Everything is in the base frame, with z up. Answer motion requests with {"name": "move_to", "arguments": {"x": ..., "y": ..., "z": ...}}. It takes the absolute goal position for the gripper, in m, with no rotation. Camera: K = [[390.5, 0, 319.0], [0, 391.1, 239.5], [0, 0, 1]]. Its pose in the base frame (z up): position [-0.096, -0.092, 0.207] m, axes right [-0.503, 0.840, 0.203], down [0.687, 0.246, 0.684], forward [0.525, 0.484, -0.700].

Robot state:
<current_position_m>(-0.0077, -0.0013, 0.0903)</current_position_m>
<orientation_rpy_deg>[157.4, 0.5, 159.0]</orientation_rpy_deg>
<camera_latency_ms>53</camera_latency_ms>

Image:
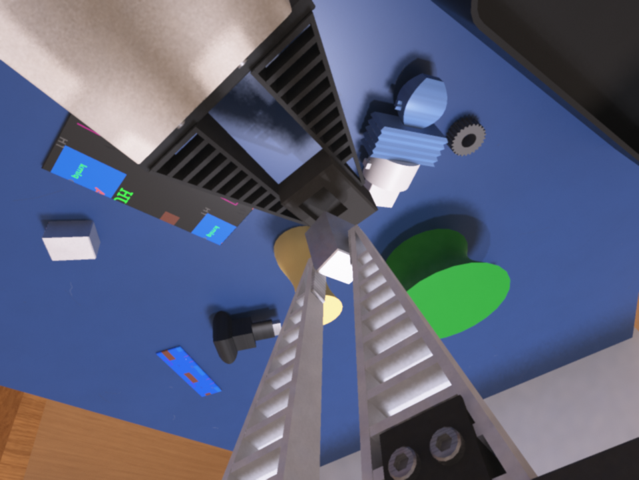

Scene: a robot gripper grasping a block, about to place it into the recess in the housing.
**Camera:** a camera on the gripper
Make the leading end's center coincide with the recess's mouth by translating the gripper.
{"name": "move_to", "arguments": {"x": -0.0078, "y": -0.0012, "z": 0.0752}}
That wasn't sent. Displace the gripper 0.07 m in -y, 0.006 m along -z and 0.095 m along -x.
{"name": "move_to", "arguments": {"x": -0.1027, "y": -0.0713, "z": 0.0843}}
